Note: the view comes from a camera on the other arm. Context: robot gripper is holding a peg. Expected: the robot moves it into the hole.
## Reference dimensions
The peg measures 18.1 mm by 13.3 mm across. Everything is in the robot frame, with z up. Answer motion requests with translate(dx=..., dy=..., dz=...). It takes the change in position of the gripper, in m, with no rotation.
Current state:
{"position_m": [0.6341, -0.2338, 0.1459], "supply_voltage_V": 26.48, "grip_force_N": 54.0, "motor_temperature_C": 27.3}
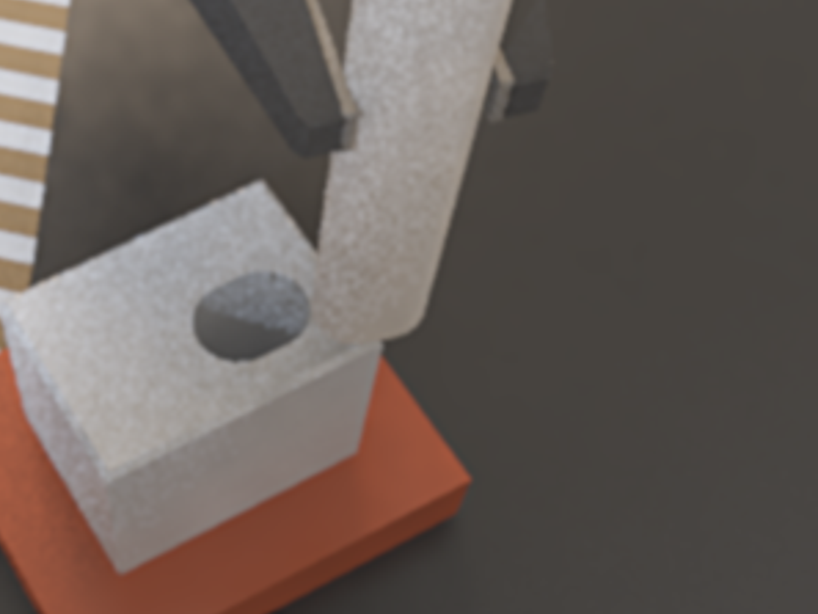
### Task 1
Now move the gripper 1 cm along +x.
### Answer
translate(dx=0.0100, dy=0.0000, dz=0.0000)

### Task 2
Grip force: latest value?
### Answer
54.0 N
